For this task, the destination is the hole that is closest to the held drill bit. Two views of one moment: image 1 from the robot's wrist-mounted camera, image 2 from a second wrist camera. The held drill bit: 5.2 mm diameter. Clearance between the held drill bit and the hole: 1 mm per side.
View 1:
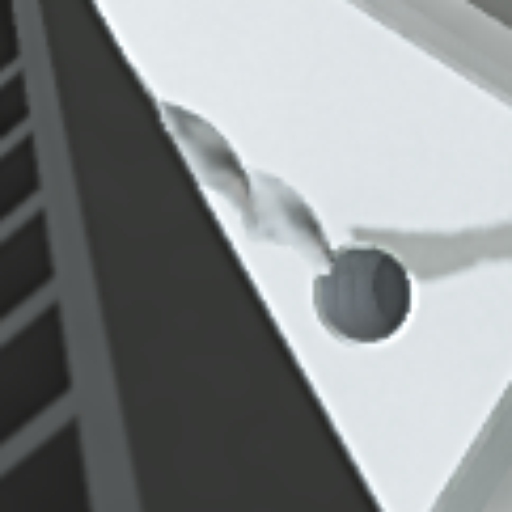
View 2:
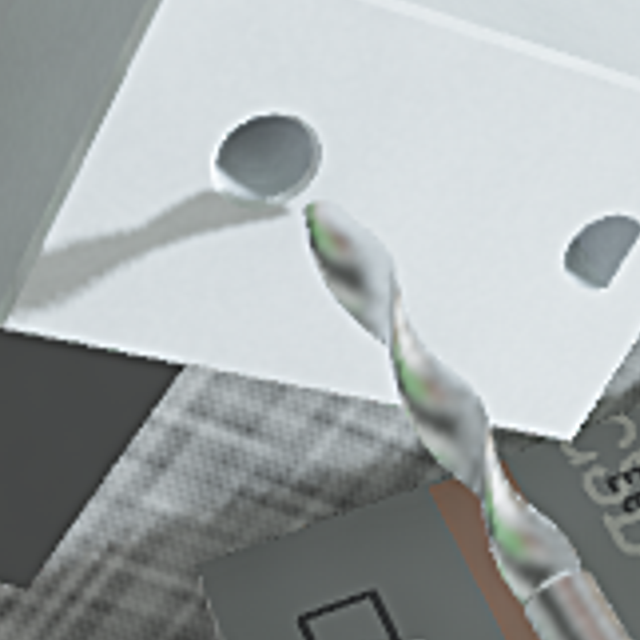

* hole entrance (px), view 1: [364, 294]
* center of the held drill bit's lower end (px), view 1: [315, 248]
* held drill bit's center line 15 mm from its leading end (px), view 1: [224, 180]
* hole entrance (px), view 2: [266, 161]
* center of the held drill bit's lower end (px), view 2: [324, 213]
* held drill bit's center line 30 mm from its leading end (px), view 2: [532, 553]
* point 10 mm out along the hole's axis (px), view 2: [310, 246]
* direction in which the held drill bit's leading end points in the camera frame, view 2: [-0.52, -0.81, 0.28]
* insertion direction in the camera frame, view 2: [-0.41, -0.67, 0.62]
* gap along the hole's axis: 3 mm
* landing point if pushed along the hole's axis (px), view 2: [312, 190]
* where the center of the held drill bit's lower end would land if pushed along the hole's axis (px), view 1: [326, 247]
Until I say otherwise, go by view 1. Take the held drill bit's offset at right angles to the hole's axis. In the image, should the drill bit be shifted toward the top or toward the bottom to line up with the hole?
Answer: Toward the bottom
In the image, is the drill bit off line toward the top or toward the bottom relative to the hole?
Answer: Toward the top
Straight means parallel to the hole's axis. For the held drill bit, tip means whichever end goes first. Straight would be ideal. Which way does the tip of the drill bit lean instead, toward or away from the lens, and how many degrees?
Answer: Toward the lens, 7°
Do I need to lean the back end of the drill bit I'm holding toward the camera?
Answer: Yes.
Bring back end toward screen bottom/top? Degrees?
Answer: Toward screen bottom, 21°
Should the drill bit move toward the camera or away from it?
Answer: toward
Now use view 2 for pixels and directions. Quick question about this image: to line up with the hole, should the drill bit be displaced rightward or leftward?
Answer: It should be displaced leftward.
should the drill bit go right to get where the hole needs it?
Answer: no
